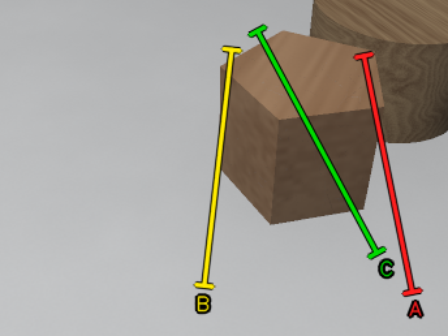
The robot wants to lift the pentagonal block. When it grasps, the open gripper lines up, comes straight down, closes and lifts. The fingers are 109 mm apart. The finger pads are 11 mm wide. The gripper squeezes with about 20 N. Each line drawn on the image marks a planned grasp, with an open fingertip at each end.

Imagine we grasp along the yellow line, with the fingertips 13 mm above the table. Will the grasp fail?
Yes.
